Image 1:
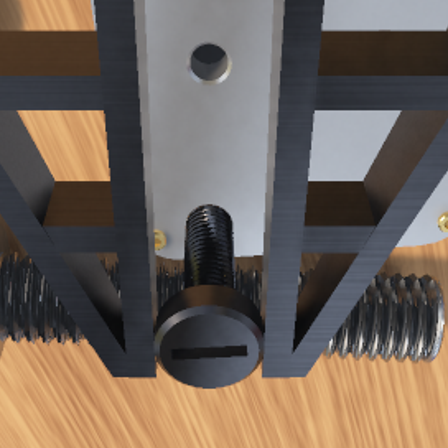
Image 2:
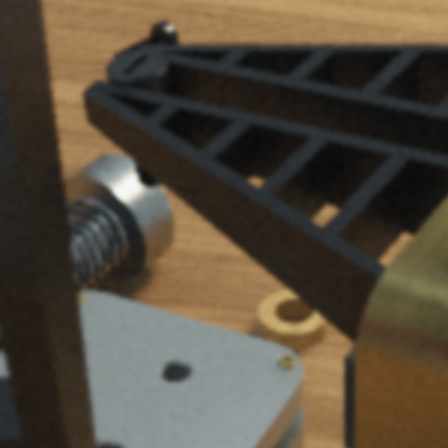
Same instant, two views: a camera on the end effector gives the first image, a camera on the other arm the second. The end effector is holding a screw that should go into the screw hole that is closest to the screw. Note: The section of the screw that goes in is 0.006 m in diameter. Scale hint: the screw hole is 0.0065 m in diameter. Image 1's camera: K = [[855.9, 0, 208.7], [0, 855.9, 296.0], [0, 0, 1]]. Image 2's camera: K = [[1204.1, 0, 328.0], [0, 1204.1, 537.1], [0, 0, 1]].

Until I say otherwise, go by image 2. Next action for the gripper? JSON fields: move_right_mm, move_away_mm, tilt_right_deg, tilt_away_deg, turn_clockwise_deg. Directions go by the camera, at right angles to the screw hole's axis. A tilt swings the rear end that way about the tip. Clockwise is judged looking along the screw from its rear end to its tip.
{"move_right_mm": 0.0, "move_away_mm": -0.3, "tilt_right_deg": 0, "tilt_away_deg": 0, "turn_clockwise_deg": 0}
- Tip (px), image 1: (209, 223)
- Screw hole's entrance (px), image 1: (209, 63)
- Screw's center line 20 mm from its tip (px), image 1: (209, 326)
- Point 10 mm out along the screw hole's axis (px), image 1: (209, 88)
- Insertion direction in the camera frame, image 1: [0.00, -0.61, 0.79]
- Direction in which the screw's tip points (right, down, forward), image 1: [0.00, -0.61, 0.79]
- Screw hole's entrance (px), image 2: (175, 371)
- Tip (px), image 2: (150, 180)
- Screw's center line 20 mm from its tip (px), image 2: (138, 85)
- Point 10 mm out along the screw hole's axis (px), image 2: (171, 336)
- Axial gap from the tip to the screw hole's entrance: 49.3 mm
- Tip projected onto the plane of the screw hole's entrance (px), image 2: (175, 370)
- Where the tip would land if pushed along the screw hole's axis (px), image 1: (207, 64)

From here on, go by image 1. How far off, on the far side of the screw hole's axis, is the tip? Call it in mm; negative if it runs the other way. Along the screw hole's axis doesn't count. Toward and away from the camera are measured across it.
0.1
